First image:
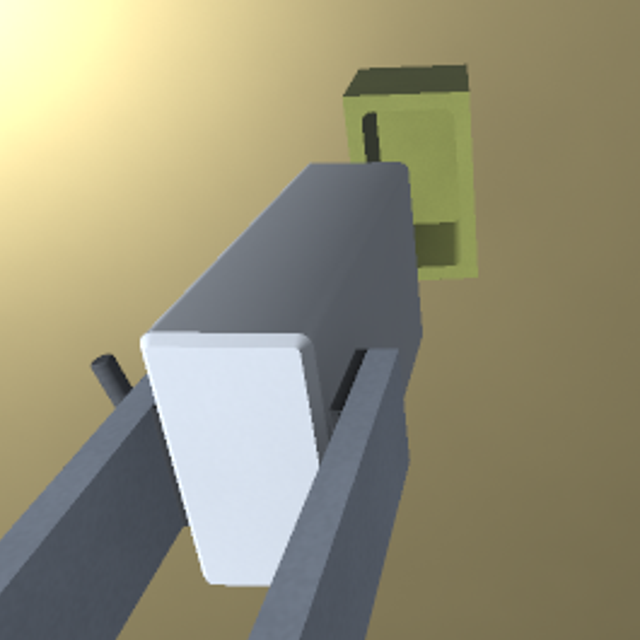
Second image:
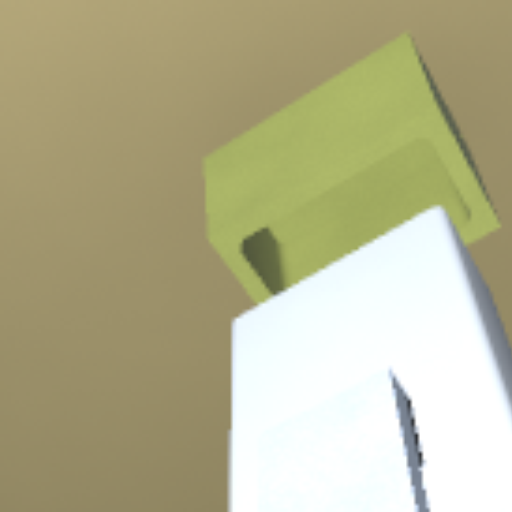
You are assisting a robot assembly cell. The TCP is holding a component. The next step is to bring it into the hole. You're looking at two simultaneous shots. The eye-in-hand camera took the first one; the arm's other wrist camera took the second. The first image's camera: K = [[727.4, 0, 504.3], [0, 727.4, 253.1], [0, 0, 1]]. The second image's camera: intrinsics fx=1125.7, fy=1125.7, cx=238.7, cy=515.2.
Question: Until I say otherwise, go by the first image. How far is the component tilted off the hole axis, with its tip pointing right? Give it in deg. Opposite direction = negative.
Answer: 6.5
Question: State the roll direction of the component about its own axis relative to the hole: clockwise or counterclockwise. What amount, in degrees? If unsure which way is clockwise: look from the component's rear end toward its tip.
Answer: 0.0 deg
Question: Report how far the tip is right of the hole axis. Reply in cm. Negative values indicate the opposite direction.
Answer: -0.7
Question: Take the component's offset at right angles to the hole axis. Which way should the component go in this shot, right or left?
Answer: It should go right.
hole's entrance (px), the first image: [414, 192]
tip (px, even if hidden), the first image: [367, 254]
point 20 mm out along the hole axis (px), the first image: [409, 225]
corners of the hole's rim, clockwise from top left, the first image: [360, 112], [454, 108], [462, 265], [378, 269]
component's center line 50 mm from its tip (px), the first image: [285, 411]
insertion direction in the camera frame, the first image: [-0.06, -0.43, 0.90]
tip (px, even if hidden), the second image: [360, 308]
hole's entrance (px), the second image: [355, 233]
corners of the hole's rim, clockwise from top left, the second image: [235, 244], [426, 132], [475, 221], [291, 321]
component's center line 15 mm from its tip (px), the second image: [368, 355]
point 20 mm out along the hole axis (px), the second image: [368, 292]
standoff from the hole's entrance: 3.4 cm
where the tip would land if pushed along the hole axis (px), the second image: [337, 202]
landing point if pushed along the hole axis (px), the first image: [383, 193]
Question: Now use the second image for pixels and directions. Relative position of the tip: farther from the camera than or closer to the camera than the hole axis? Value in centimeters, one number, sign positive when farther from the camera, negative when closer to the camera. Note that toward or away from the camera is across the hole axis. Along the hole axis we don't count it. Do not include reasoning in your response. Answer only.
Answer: -0.7
